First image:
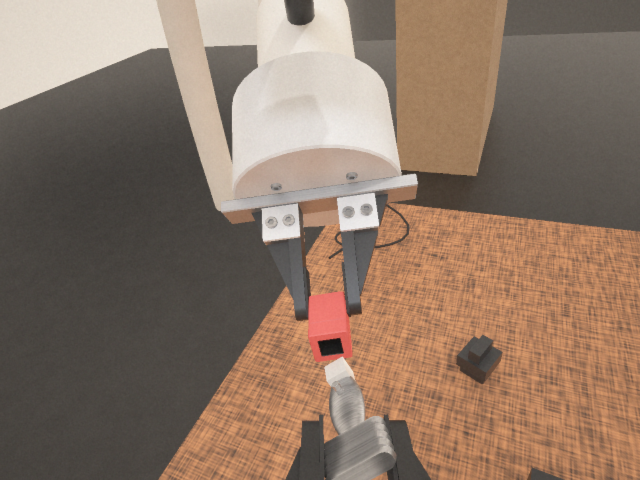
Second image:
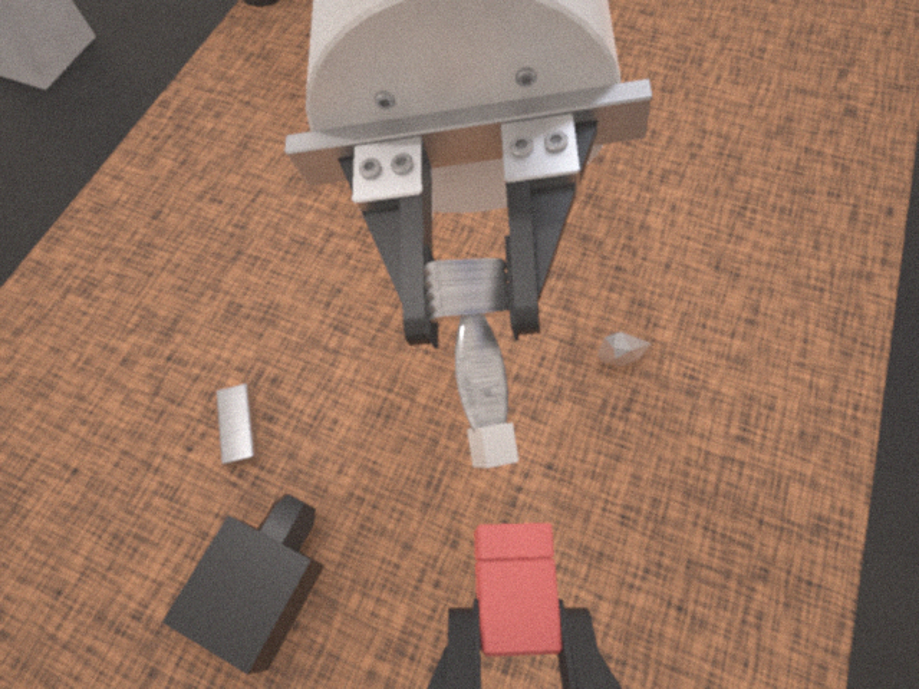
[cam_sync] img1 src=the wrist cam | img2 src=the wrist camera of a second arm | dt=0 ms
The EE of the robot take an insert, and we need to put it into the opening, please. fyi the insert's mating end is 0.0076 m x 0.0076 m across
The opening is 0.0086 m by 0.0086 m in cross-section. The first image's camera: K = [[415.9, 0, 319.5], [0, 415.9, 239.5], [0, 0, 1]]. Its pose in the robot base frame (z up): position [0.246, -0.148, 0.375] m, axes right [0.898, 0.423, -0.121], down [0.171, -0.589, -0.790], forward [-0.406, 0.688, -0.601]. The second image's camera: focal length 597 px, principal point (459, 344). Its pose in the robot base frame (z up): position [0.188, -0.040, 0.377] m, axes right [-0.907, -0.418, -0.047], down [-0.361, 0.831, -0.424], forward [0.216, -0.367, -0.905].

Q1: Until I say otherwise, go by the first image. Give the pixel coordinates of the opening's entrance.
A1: (330, 347)
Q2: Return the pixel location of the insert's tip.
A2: (338, 368)
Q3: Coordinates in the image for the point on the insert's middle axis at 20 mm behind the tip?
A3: (346, 406)
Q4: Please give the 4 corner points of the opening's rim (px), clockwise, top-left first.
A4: (317, 341), (339, 338), (343, 353), (322, 356)
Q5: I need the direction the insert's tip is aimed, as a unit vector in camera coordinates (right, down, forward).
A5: [-0.09, -0.30, 0.95]
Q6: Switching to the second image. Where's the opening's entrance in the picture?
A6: (511, 526)
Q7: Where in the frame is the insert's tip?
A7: (495, 464)
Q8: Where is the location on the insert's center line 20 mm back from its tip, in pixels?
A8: (481, 374)
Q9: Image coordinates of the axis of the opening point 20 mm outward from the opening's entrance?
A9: (505, 435)
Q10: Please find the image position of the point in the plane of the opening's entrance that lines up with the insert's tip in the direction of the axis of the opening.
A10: (498, 526)
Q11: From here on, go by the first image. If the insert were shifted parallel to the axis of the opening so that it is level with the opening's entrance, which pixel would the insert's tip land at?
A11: (337, 341)
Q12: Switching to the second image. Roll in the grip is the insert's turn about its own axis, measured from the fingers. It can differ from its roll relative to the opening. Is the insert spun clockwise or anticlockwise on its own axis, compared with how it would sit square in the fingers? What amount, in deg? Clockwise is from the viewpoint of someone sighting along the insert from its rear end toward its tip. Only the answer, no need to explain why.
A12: 32° anticlockwise
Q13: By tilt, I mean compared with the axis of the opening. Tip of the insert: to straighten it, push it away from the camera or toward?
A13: Toward
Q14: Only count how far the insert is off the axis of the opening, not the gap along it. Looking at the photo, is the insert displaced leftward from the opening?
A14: Yes
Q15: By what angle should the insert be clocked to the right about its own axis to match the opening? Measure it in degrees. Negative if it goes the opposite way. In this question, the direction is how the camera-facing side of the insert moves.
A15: -20
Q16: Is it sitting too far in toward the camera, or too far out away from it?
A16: Too far in toward the camera
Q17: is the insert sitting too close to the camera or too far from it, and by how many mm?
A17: too close to the camera, 3 mm
